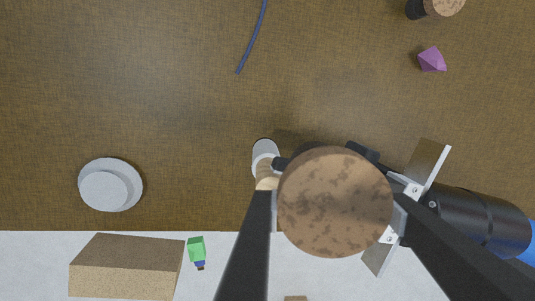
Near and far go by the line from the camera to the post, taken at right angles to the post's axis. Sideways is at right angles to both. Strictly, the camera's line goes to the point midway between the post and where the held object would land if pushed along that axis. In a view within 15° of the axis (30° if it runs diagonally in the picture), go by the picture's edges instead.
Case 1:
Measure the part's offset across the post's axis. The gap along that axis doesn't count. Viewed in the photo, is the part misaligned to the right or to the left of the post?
Right
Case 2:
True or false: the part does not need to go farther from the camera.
False
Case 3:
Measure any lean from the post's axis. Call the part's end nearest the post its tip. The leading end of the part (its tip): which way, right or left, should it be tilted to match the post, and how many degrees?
Left, 5°
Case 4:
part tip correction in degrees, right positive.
-5
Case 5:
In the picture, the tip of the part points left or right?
right
